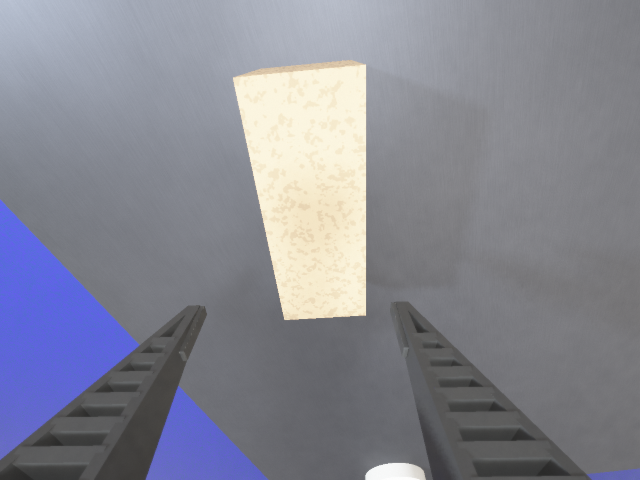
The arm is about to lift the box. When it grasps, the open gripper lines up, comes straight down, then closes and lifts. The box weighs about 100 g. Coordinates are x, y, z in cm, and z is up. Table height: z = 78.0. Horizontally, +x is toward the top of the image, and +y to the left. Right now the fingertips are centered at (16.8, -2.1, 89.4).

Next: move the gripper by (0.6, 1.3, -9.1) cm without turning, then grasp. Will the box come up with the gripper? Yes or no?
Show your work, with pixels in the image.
Open fingertips: (230, 191) and (339, 188)
Their height above the table: 2.3 cm
Way in: a finger hits the box at (346, 216).
Answer: No

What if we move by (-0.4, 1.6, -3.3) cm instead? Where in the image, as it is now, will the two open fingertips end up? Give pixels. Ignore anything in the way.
(196, 262) and (339, 259)

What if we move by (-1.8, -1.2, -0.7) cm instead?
(250, 329) and (411, 326)

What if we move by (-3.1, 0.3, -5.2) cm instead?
(242, 281) and (360, 278)

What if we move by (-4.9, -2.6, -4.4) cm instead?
(293, 314) and (409, 312)

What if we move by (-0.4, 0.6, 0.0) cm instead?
(192, 317) and (373, 313)

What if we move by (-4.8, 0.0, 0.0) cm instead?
(228, 385) and (376, 383)

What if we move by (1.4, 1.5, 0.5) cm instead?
(144, 288) and (350, 284)

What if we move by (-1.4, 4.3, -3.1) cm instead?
(143, 281) and (282, 278)
